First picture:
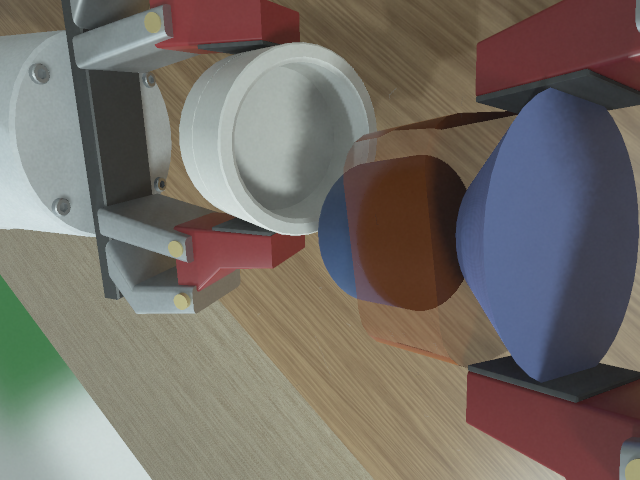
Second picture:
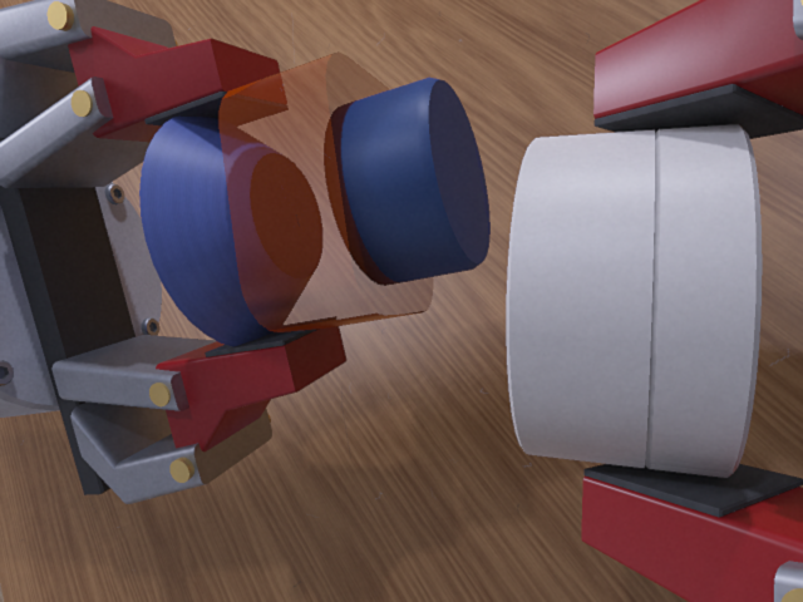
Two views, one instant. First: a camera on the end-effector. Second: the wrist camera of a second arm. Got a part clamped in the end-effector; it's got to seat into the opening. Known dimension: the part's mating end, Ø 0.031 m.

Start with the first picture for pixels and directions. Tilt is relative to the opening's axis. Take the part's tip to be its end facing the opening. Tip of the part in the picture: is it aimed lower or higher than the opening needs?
lower

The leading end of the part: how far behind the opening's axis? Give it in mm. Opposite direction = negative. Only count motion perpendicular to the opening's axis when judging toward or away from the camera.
+13.0

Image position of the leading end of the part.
[370, 231]

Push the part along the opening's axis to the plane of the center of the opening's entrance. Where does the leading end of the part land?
[335, 221]

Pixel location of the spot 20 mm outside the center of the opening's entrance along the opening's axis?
[363, 149]

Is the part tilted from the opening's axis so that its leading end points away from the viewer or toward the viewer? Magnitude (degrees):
1° away

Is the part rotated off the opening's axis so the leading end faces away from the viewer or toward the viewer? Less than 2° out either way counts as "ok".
ok

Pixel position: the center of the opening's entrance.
[306, 143]

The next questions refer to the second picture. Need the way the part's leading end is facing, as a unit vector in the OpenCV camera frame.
[0.91, -0.16, -0.38]

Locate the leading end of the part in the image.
[463, 173]

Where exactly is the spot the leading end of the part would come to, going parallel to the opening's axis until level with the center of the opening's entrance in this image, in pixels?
[548, 169]

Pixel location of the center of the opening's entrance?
[536, 296]

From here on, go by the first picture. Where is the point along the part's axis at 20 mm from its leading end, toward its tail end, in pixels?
[440, 233]
